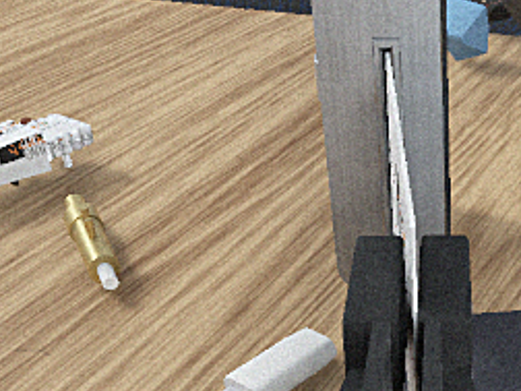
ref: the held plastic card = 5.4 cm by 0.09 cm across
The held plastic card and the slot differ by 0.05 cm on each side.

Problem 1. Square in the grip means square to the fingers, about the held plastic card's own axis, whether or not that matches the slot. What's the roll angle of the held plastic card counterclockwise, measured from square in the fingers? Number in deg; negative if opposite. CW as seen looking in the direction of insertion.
0

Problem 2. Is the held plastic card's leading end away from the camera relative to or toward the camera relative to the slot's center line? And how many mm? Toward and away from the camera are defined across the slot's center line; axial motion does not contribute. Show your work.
Tip at (391, 159), slot at (392, 159)
Gap along the axis ≈ 0.7 mm
Pushed straight in, it lands at (392, 158)
Its miss has a component of 1.0 px toward the camera
Scale that way ≈ 3.71 px/mm
Offset = 1.0 / 3.71 = 0.3 mm
So: Toward, 0.3 mm

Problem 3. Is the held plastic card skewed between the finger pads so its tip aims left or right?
Left

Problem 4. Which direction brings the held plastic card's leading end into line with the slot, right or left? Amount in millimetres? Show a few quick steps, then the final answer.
Tip at (391, 159), slot at (392, 159)
Gap along the axis ≈ 0.7 mm
Pushed straight in, it lands at (392, 158)
Its miss has a component of 0.1 px left
Scale that way ≈ 4.04 px/mm
Offset = 0.1 / 4.04 = 0.0 mm
So: 0.0 mm

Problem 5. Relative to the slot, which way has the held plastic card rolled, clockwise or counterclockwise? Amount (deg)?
Clockwise, 1°

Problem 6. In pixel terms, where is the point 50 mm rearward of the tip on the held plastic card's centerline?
(404, 260)

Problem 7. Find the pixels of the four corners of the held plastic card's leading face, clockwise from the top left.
(385, 58), (389, 58), (397, 249), (394, 249)

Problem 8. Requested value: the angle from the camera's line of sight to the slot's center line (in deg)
24°

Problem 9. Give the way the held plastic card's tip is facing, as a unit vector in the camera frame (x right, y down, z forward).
[-0.10, -0.53, 0.84]

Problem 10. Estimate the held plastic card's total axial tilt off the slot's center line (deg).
6°
